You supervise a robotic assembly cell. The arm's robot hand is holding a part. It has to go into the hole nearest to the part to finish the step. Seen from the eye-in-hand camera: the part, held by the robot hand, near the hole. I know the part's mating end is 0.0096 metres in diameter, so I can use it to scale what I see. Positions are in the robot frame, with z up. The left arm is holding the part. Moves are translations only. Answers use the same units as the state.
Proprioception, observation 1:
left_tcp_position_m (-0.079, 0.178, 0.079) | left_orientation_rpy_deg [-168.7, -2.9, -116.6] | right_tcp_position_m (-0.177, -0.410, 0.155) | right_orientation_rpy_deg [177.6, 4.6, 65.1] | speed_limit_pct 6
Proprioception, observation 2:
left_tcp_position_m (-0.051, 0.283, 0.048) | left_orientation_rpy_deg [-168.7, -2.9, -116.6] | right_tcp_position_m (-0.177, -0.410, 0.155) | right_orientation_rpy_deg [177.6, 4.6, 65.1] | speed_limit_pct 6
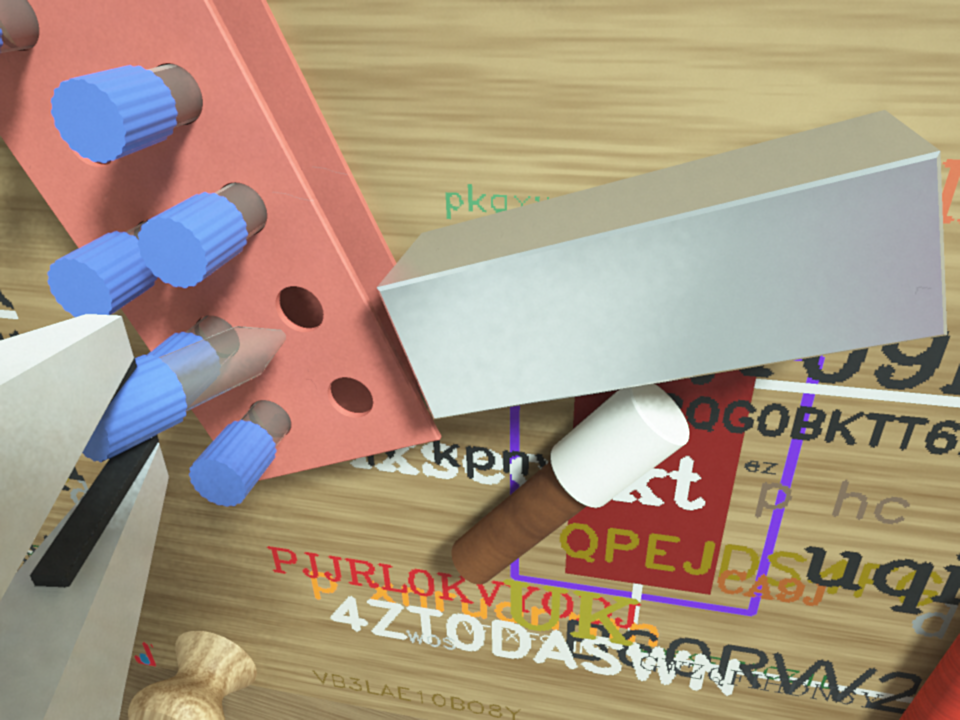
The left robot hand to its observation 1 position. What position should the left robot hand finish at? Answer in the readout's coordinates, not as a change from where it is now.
(-0.079, 0.178, 0.079)
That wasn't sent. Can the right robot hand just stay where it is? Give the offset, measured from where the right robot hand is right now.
(0.000, 0.000, 0.000)
